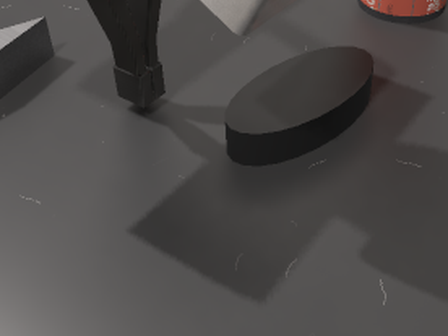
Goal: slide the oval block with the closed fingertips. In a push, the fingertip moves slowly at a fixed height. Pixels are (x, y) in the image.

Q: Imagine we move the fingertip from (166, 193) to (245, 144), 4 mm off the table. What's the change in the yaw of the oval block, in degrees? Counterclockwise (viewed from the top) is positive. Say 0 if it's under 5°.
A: 0
